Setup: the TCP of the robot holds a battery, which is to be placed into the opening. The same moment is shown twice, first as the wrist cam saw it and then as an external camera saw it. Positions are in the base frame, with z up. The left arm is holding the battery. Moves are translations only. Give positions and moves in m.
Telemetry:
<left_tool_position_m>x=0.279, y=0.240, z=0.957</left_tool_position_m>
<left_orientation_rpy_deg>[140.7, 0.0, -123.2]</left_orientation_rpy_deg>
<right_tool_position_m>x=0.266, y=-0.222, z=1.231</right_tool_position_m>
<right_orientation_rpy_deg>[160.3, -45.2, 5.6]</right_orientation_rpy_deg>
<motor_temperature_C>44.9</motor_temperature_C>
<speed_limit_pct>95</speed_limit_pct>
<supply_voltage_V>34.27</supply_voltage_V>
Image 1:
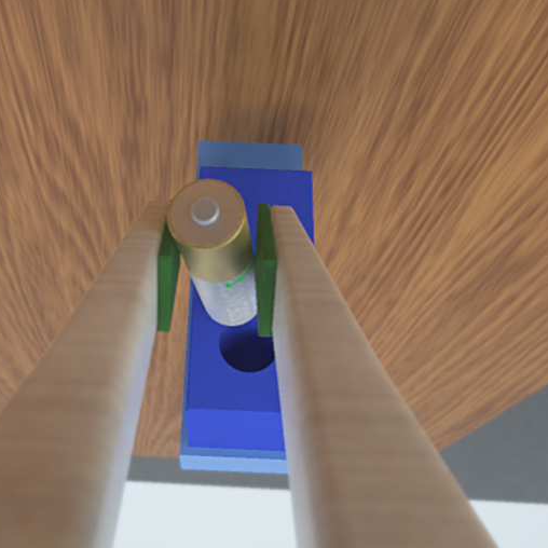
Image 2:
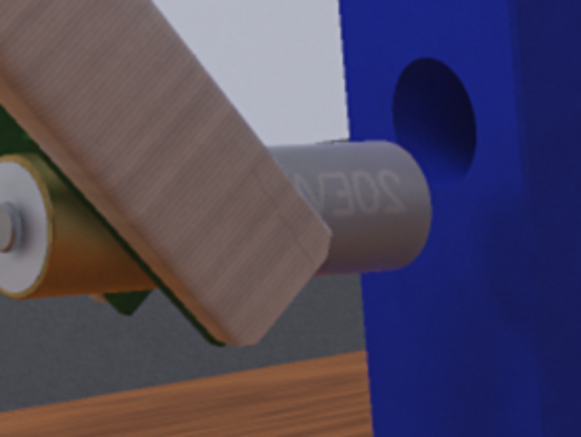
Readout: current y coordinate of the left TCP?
0.240
